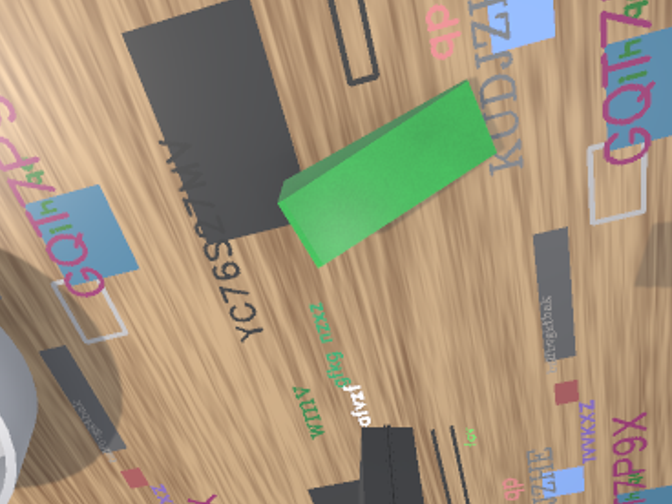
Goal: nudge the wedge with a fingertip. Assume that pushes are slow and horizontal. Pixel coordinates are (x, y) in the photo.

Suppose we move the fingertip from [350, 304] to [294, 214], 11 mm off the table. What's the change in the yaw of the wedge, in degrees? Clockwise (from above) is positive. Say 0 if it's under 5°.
38

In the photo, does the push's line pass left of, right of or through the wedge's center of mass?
Left of it

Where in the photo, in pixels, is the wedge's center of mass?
[366, 184]

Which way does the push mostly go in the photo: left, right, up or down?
up
